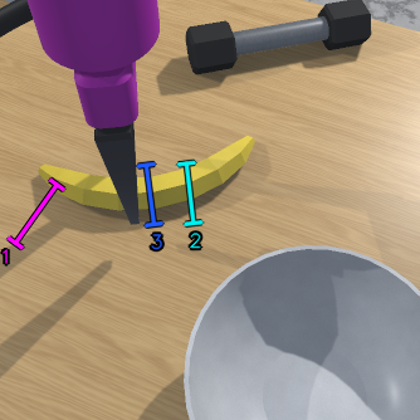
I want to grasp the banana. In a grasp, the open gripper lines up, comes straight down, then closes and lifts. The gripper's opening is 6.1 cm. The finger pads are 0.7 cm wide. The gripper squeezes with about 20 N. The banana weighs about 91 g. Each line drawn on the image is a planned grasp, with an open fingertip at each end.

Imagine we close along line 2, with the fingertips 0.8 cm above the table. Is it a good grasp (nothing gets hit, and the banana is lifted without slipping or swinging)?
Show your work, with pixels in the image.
Open fingertips: (186, 163) and (193, 223)
Way in: clear.
The fingers overlap it by 1.9 cm from their tips.
Width at the pads: 3.3 cm
Once gripped, the pads press on it about 10° from head-on.
Weight: about 91 g
Center of mass: (152, 182), 3.2 cm horizontally from the middle of where it's gripped
The pads can hold that.
Answer: Yes
